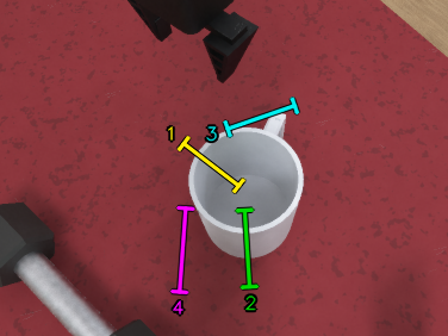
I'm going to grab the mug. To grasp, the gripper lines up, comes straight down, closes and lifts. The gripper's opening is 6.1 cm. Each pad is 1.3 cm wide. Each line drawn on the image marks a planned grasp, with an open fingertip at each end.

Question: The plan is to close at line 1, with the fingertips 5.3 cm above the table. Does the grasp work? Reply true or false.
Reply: true
